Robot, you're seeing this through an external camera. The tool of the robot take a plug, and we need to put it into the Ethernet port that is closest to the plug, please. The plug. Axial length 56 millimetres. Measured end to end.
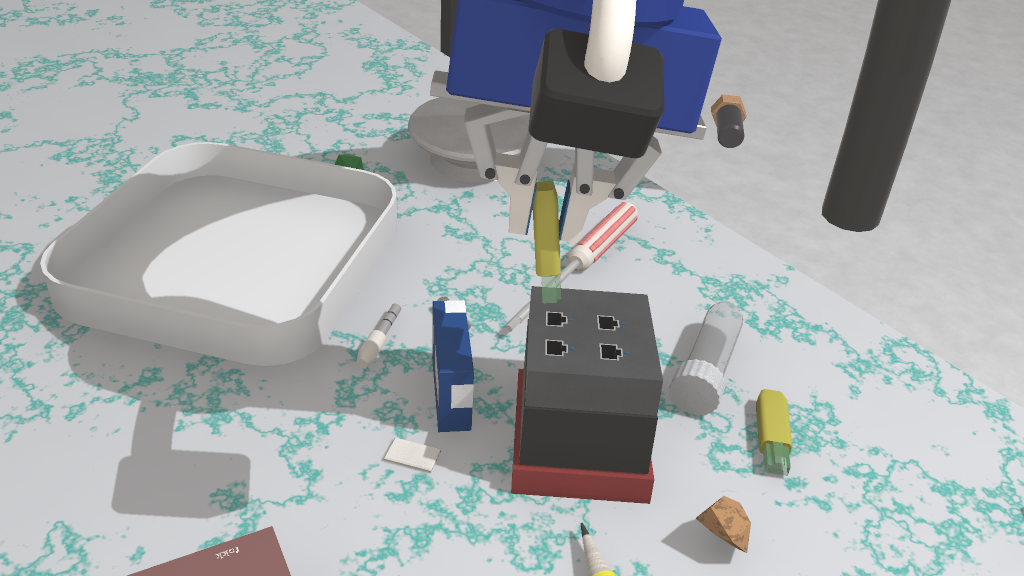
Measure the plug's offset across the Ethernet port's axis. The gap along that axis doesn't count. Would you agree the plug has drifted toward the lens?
No

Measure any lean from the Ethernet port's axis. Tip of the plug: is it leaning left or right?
Right.

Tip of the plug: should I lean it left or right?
Left.

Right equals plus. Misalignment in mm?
-4.7 mm
